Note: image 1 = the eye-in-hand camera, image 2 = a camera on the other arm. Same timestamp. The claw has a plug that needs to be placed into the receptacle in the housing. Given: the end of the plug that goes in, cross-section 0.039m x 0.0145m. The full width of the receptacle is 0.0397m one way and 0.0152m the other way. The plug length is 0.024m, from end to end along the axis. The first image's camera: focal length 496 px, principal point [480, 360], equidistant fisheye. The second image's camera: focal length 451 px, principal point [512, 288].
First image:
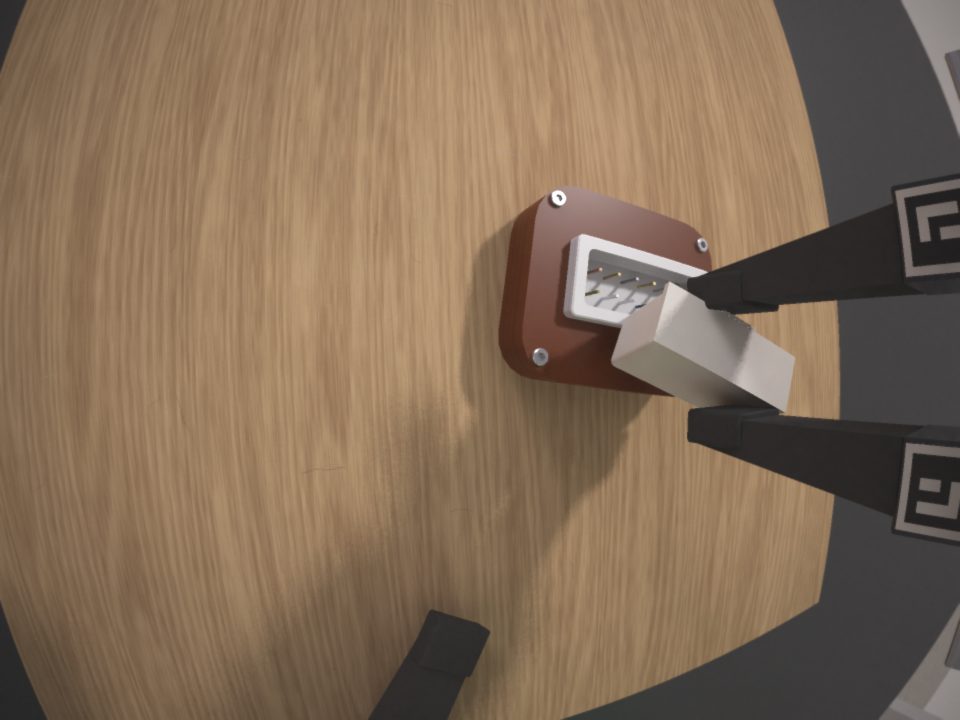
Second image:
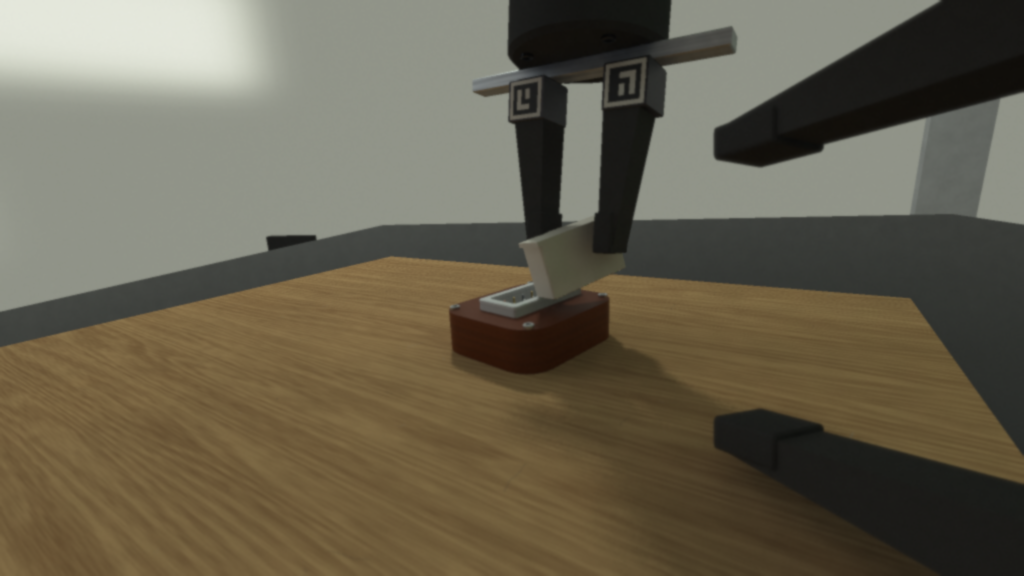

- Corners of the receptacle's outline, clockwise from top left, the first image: [589, 247], [702, 280], [698, 330], [583, 304]
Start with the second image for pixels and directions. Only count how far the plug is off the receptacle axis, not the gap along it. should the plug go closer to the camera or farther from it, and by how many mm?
farther from the camera, 5.4 mm
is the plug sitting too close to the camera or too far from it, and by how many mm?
too close to the camera, 5.4 mm
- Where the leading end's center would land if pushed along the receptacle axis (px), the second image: [582, 292]
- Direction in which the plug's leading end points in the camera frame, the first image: [-0.18, 0.21, 0.96]
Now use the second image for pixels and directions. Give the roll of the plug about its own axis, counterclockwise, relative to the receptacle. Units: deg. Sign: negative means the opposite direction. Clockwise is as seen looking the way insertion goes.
-18
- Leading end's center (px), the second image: [582, 282]
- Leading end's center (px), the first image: [677, 370]
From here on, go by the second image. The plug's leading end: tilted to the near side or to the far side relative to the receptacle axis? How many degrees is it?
0°
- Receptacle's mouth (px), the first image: [648, 291]
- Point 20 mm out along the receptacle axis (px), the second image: [530, 246]
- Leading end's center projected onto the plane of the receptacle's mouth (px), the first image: [666, 369]
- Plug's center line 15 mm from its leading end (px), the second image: [573, 248]
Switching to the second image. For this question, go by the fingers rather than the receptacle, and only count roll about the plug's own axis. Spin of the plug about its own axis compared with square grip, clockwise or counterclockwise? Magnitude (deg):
25° clockwise
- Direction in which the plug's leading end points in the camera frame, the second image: [0.29, 0.93, 0.21]
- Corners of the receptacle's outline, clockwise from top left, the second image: [488, 298], [546, 279], [572, 283], [514, 304]
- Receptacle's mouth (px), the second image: [532, 290]
